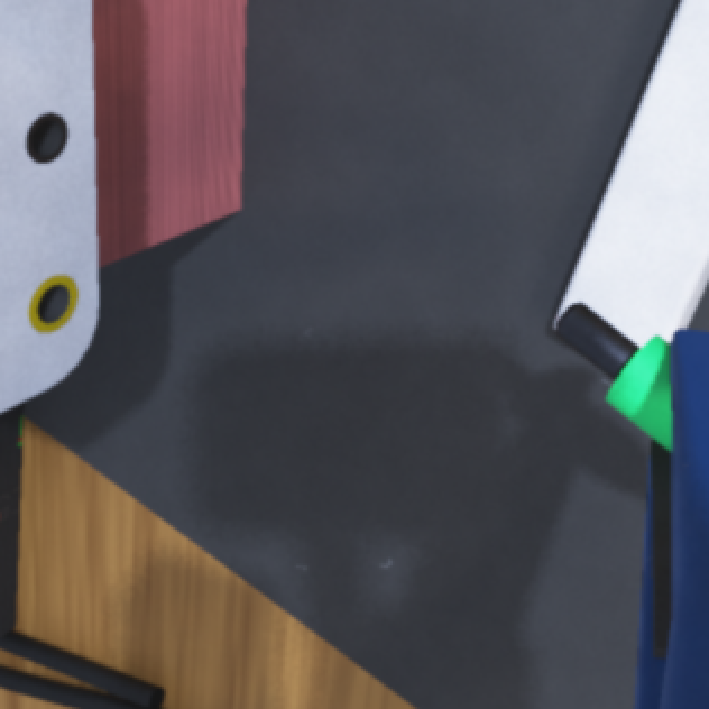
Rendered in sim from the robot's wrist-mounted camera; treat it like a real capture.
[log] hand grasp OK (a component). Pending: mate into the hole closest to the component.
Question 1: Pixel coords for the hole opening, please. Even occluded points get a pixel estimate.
(47, 138)

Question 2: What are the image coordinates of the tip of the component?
(564, 314)

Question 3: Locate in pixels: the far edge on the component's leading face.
(567, 315)

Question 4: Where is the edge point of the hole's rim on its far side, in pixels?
(60, 143)

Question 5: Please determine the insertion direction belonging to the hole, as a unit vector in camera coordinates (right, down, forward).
[-0.89, -0.29, 0.35]

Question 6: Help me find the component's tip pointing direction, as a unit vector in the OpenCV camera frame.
[-0.78, -0.60, 0.19]

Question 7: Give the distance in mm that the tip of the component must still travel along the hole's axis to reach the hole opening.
88.5 mm

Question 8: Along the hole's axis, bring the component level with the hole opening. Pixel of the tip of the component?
(56, 136)

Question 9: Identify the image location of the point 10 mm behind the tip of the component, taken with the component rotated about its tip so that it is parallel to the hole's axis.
(634, 339)

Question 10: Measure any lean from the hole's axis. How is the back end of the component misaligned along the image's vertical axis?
Tilted down

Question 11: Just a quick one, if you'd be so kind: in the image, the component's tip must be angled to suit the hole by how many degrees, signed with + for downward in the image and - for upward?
+18.2°

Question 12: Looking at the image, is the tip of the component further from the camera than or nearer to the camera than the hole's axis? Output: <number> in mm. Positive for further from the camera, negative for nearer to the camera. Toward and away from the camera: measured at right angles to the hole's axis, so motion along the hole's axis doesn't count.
1.6

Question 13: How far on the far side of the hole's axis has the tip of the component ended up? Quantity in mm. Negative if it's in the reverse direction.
1.6

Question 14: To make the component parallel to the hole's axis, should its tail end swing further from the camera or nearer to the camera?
Nearer
